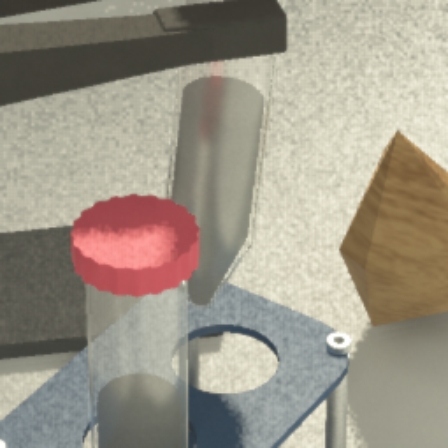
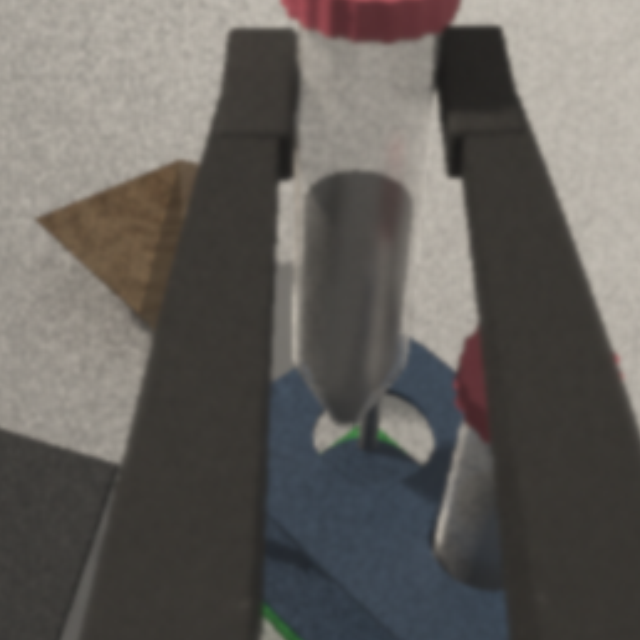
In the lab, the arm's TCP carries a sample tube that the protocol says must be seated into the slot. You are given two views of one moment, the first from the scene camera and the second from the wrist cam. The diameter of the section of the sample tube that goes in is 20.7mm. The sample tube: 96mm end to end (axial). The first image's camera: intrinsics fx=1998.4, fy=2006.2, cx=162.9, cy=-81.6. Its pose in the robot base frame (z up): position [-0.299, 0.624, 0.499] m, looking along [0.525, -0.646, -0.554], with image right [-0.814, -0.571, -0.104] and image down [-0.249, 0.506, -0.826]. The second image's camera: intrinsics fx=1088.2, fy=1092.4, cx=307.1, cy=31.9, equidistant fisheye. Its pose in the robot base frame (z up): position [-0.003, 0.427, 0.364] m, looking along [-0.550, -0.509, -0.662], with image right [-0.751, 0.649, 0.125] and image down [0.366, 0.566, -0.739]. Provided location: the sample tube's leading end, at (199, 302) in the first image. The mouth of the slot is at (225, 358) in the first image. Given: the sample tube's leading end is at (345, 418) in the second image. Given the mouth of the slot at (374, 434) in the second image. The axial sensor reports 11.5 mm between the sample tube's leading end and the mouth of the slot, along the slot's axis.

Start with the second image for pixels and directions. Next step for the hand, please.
Swing the sample tube's tail end 6° nearer to the camera, pivoting on its tip. Shift the sample tube 5.9 mm to the right and 4.8 mm further from the camera. Then slide it straight in.
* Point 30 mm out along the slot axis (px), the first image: (225, 247)
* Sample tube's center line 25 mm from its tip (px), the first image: (210, 208)
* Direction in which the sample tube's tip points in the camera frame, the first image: [-0.09, 0.90, 0.42]
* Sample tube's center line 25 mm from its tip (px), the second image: (351, 327)
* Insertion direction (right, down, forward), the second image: [-0.02, 0.82, 0.57]
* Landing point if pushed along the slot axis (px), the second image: (342, 451)
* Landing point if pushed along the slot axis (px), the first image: (200, 343)
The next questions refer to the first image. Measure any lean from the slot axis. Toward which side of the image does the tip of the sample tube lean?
Left
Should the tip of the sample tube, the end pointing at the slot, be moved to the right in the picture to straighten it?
Yes
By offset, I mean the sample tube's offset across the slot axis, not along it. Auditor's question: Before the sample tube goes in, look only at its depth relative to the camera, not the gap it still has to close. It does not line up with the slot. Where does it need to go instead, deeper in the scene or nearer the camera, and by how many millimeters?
Nearer the camera, 5.2 mm
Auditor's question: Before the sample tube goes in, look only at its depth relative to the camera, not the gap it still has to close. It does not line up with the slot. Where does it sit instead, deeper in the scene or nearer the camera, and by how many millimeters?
Deeper in the scene, 5.2 mm
